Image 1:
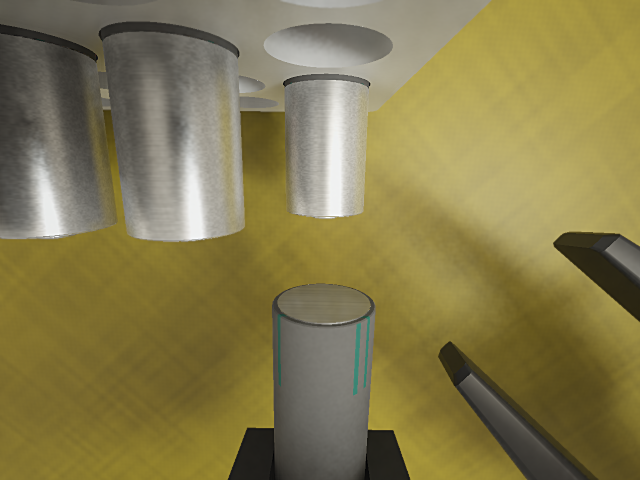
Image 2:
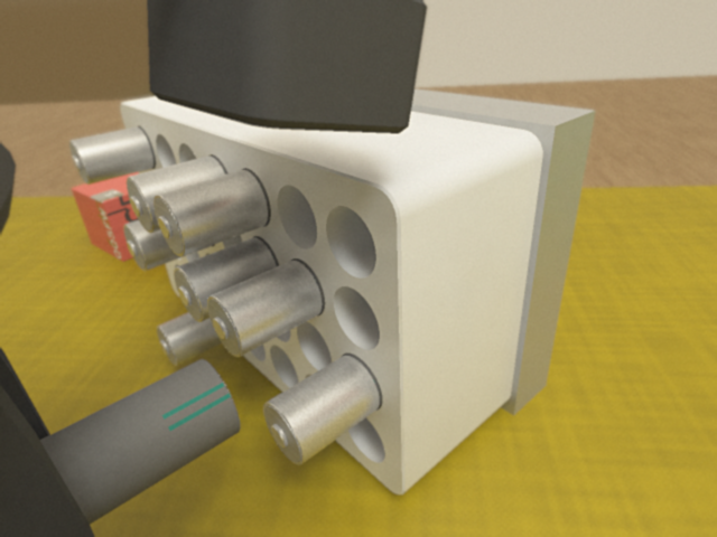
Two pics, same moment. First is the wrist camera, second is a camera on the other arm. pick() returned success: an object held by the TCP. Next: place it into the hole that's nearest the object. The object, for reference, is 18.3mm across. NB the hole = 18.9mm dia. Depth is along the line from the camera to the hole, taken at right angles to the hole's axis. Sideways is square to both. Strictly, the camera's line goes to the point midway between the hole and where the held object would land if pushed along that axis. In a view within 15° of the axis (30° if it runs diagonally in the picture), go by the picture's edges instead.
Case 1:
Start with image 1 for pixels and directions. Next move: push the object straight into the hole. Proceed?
Yes. It's lined up and straight, so push it straight in.
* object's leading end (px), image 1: (323, 300)
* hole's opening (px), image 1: (328, 49)
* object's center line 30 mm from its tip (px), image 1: (320, 440)
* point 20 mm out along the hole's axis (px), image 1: (325, 185)
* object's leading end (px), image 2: (220, 395)
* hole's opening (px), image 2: (355, 318)
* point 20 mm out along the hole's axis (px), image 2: (294, 352)
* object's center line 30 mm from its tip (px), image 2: (76, 475)
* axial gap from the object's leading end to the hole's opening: 40.3 mm
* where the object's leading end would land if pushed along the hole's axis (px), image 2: (355, 318)
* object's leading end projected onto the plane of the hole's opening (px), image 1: (328, 50)
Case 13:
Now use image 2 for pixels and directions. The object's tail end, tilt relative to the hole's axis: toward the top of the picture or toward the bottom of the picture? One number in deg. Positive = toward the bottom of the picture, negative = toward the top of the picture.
-0.3
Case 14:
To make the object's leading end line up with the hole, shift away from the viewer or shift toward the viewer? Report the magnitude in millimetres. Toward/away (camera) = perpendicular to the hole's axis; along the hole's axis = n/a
toward, 0.1 mm
